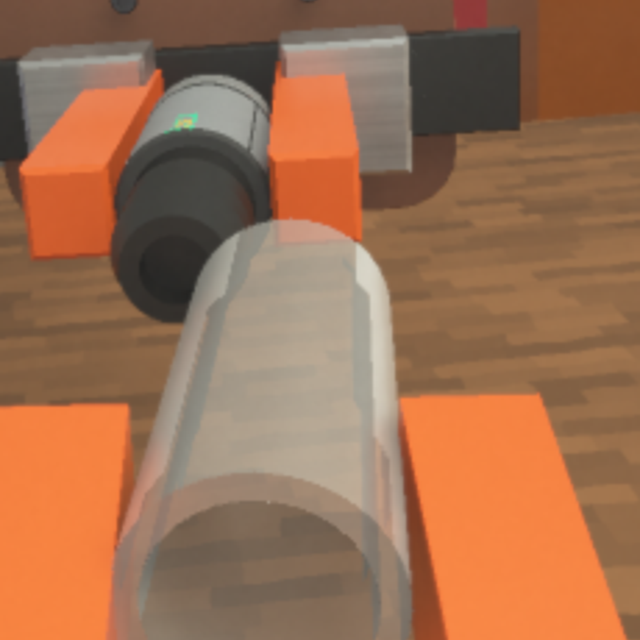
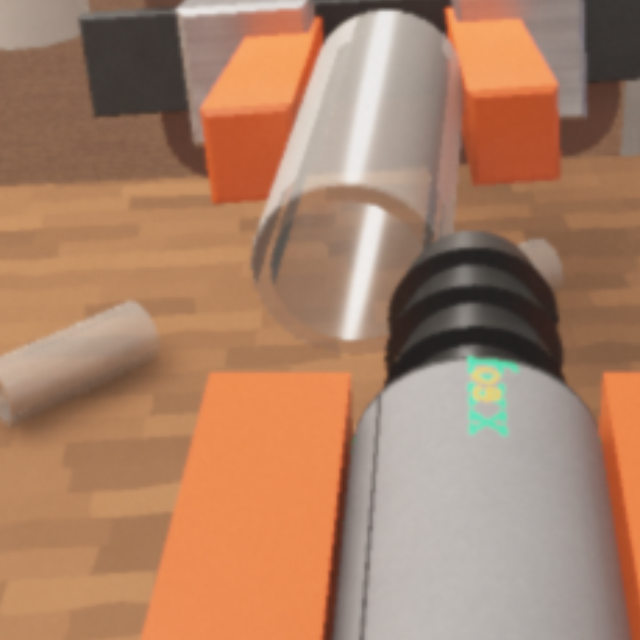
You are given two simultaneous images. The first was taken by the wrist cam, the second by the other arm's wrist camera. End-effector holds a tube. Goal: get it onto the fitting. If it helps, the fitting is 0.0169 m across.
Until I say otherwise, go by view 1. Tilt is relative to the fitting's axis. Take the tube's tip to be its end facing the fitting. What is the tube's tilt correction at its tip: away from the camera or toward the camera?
The tip needs 2.5° away from the camera.

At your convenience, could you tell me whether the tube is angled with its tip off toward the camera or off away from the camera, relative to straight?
Toward

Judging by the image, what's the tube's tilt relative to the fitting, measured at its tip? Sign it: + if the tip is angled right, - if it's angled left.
1.8°

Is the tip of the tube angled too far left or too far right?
Too far right

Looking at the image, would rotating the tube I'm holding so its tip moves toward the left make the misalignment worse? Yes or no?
No

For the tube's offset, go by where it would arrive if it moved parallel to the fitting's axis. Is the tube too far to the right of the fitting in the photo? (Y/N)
Y

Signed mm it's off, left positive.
-13.5 mm

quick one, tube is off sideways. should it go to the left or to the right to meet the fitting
to the left
